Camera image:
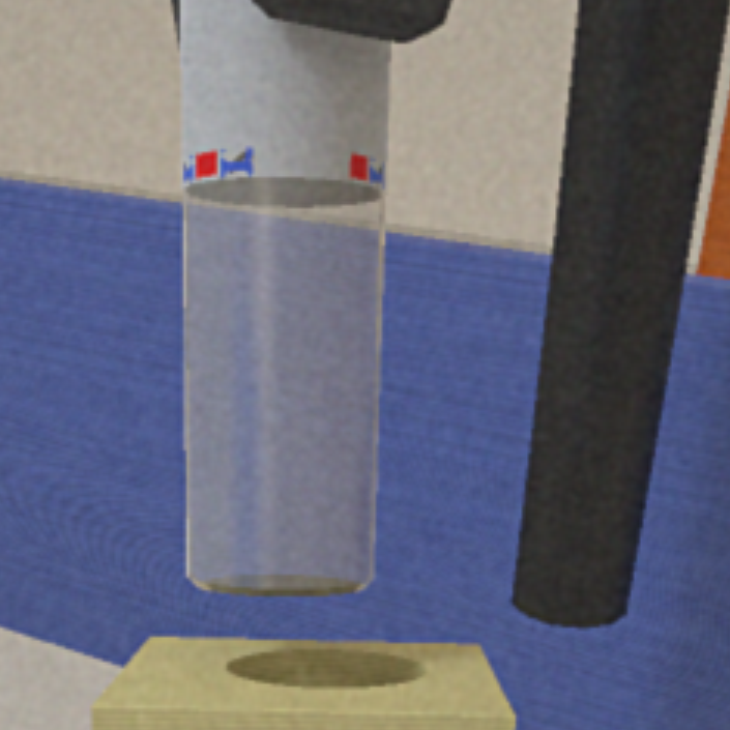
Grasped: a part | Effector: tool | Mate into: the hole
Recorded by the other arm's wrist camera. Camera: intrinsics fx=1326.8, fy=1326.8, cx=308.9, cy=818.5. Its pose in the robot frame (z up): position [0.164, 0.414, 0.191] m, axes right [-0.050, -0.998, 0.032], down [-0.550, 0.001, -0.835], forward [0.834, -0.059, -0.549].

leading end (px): (280, 585)
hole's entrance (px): (326, 667)
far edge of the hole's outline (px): (325, 649)
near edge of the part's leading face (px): (278, 597)
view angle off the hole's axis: 79°
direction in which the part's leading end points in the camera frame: [-0.02, 0.95, 0.30]
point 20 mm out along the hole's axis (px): (330, 479)
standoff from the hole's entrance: 8 mm
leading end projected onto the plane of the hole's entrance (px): (279, 656)
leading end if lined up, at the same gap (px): (328, 593)
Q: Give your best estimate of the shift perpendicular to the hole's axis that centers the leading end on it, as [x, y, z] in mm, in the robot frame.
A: [-5.8, -4.9, 1.7]
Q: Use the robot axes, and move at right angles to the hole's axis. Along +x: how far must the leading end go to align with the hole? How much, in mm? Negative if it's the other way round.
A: -6
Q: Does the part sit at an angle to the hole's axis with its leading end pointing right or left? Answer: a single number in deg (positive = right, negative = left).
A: 0
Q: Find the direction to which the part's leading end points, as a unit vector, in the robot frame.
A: [-0.27, 0.00, -0.96]
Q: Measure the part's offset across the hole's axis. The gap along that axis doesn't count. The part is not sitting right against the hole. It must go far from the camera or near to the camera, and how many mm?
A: Near to the camera, by 6 mm.
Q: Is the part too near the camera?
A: No
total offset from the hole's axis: 8 mm
